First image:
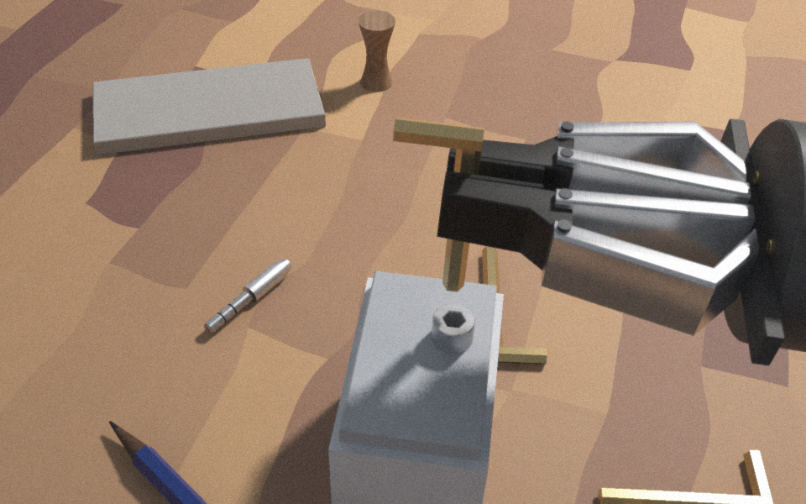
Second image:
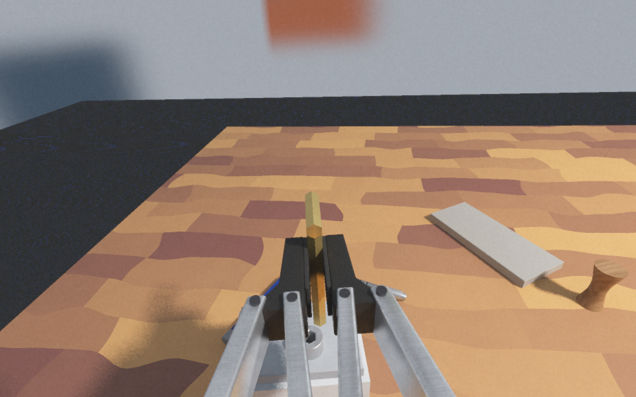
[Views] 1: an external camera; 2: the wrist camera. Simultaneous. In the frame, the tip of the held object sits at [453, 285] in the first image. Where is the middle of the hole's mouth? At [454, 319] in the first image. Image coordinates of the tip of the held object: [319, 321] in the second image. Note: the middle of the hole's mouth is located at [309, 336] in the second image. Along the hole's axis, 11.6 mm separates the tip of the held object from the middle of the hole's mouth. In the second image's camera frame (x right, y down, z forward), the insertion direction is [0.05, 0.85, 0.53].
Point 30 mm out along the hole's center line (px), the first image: [459, 266]
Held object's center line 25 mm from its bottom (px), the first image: [458, 239]
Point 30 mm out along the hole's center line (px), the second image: [306, 304]
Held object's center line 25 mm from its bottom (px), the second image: [318, 293]
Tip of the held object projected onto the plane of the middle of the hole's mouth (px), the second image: [320, 333]
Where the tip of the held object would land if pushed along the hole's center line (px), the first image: [451, 305]
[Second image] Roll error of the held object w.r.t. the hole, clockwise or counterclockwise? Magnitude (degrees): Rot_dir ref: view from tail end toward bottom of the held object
0.0 degrees
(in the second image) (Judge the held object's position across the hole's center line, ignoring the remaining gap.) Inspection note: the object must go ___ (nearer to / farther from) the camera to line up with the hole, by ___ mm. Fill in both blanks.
Nearer to, 1.7 mm
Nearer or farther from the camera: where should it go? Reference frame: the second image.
nearer
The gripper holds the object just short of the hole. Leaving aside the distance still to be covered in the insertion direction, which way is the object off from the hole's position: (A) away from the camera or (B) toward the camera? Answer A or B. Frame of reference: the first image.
A
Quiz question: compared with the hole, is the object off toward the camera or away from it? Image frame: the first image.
Away from it
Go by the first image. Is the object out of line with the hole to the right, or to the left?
left
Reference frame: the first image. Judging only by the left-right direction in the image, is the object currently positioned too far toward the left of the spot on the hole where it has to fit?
Yes
